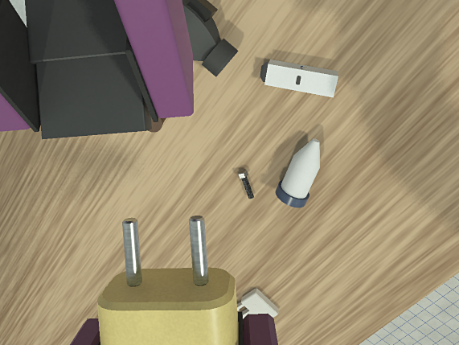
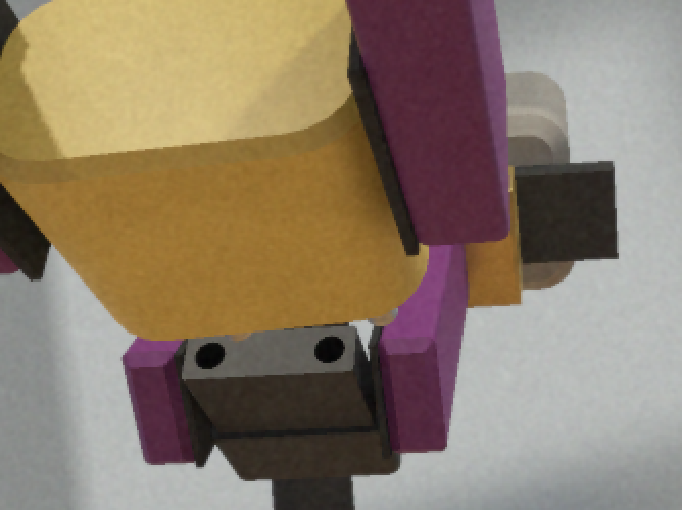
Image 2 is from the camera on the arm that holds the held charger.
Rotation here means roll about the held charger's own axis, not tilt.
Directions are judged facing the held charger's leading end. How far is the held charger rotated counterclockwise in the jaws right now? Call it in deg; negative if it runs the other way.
-3
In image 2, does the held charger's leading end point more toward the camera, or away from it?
away
